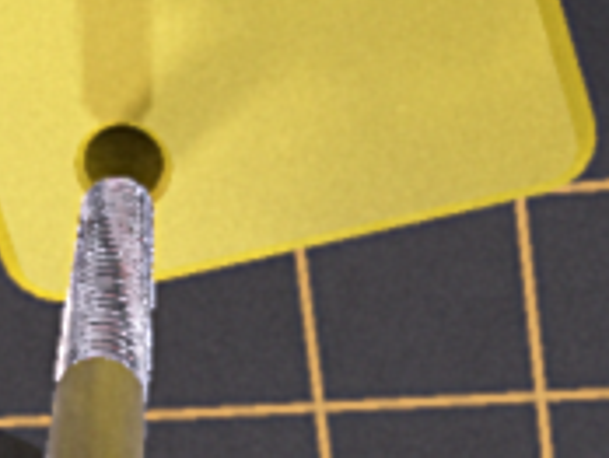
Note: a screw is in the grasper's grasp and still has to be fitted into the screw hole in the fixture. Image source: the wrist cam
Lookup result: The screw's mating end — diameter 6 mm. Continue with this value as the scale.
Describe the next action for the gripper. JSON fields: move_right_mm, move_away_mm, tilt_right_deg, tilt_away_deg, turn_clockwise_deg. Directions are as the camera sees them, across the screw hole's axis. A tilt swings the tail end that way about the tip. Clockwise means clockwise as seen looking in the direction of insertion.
{"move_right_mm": 0.1, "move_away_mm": -0.3, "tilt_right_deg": 0, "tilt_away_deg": 0, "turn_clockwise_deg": 0}
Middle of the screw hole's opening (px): (123, 166)
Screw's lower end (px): (117, 210)
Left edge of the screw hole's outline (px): (82, 161)
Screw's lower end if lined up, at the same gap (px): (119, 208)
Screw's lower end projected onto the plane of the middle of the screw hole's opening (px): (121, 169)
